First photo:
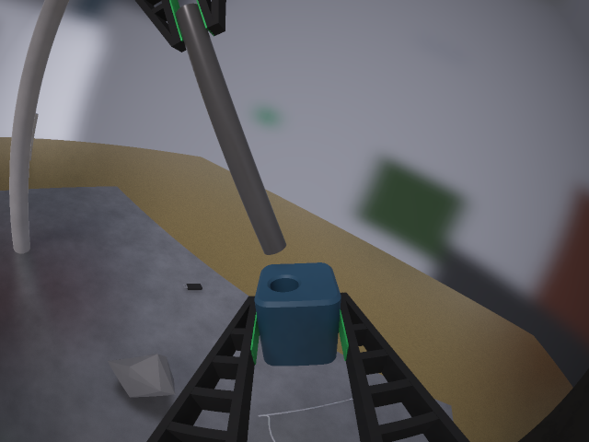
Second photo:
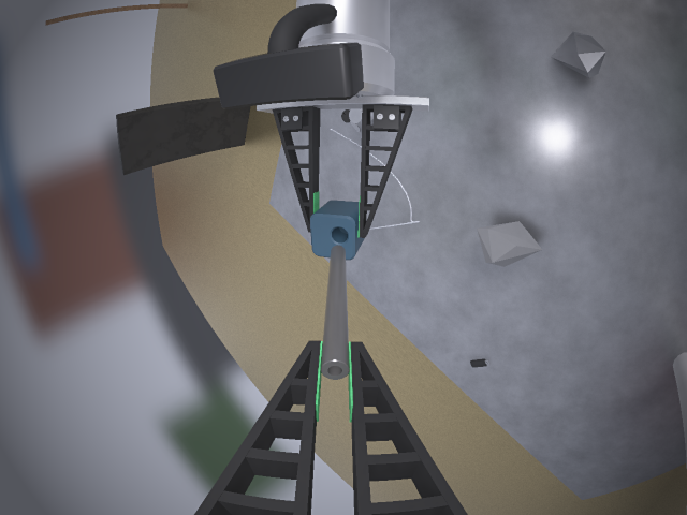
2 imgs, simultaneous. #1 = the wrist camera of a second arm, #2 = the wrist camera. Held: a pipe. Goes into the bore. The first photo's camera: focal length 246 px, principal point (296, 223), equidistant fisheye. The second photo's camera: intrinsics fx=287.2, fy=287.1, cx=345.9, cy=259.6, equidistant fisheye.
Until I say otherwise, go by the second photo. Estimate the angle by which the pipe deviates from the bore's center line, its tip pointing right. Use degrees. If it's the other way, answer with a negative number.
-17
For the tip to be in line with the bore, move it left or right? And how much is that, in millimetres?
left, 3.4 mm
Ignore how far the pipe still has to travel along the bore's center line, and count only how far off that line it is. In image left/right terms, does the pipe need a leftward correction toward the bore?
Yes
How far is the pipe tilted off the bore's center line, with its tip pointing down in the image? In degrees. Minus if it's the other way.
4
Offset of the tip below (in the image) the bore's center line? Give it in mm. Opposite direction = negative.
5.9
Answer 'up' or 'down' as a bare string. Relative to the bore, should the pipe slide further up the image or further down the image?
up
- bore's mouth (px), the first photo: (284, 282)
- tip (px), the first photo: (275, 248)
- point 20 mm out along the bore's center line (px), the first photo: (281, 238)
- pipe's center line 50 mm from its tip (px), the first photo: (230, 134)
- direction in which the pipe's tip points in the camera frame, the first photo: [0.32, 0.88, 0.35]
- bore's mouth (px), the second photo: (339, 235)
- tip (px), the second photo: (338, 252)
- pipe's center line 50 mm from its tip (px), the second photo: (337, 288)
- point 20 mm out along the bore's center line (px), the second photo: (330, 247)
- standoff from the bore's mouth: 13.6 mm
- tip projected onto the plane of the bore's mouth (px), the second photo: (343, 243)
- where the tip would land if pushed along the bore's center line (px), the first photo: (277, 276)
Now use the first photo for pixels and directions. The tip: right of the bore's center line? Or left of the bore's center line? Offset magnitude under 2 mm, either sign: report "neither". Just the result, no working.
left
